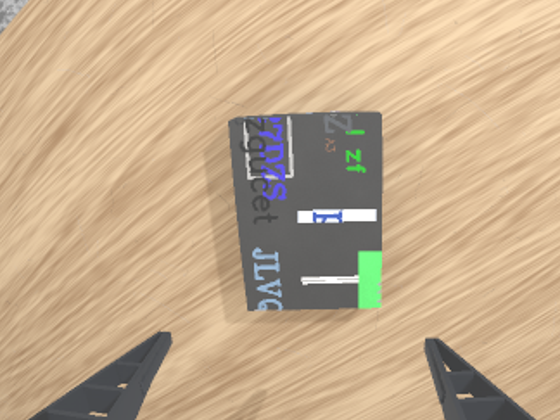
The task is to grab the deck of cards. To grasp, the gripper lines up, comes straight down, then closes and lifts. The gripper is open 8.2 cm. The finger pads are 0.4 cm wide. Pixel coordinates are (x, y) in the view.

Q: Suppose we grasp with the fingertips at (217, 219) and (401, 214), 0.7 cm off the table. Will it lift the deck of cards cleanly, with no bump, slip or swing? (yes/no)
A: yes
